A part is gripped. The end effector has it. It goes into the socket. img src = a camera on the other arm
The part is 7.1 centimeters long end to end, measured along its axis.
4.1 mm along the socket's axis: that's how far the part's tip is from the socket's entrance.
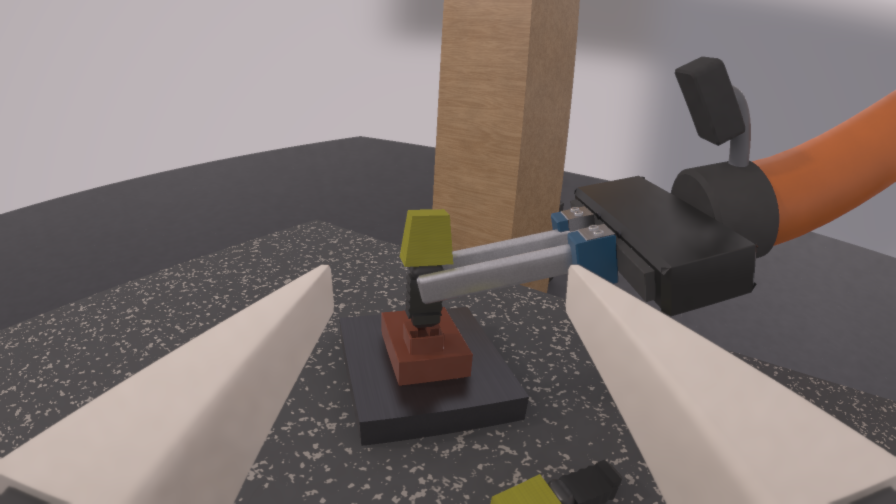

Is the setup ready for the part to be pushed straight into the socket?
Yes. It's lined up and straight, so slide it straight in.
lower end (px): (423, 323)
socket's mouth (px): (423, 328)
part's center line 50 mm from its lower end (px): (426, 247)
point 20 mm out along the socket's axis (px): (424, 300)
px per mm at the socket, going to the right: 1.6
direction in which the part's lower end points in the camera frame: [-0.07, 0.93, 0.37]
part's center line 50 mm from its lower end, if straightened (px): (425, 247)
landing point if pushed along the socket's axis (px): (422, 328)
